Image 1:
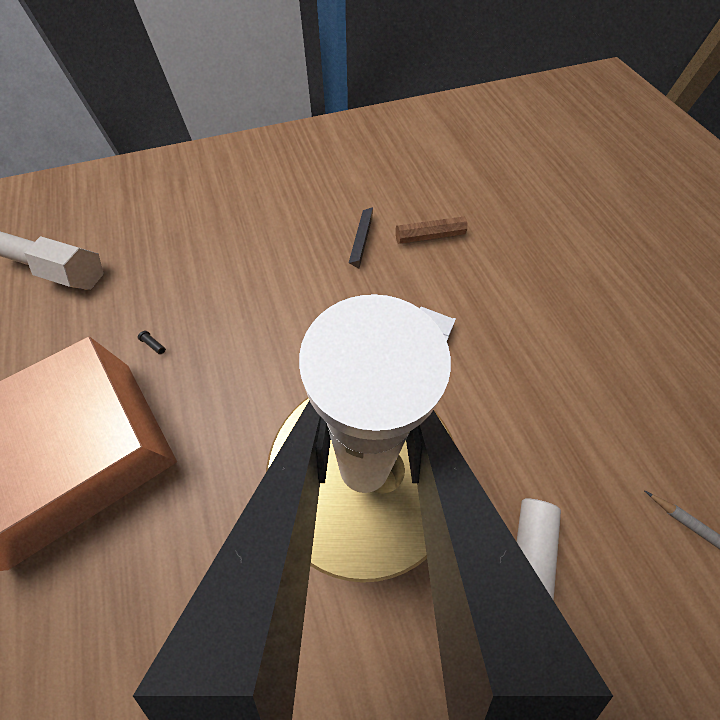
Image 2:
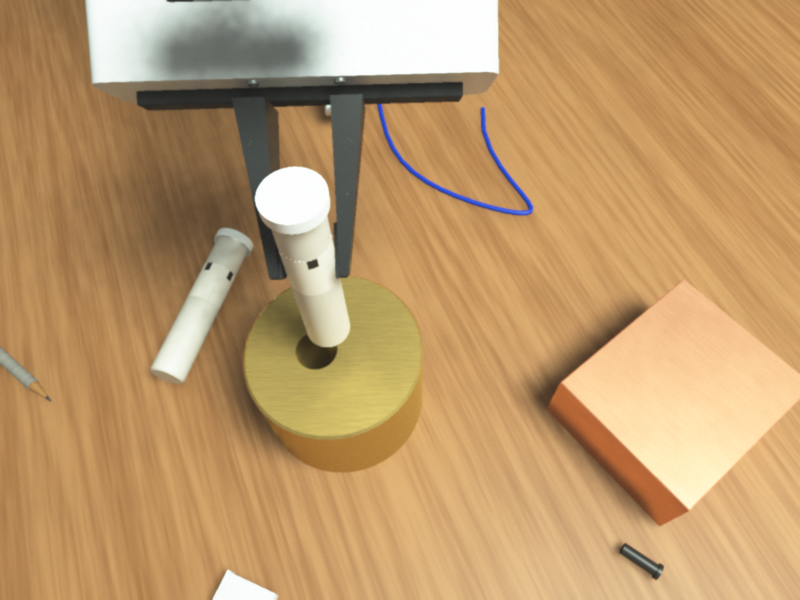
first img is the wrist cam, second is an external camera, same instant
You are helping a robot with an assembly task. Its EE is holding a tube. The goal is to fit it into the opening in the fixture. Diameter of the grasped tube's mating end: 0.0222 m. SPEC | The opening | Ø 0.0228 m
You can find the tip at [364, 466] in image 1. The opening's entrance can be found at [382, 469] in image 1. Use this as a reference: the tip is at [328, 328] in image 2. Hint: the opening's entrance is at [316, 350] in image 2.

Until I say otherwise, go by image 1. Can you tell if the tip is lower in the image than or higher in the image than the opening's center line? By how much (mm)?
Lower, 2 mm

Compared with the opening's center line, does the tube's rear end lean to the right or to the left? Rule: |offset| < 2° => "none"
none
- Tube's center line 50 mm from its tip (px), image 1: [367, 438]
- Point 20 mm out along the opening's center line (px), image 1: [384, 461]
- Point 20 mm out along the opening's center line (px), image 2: [311, 333]
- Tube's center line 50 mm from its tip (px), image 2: [314, 278]
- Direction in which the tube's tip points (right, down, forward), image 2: [0.02, 0.49, 0.87]
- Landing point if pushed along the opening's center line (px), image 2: [333, 345]
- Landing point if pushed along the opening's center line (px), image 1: [363, 474]
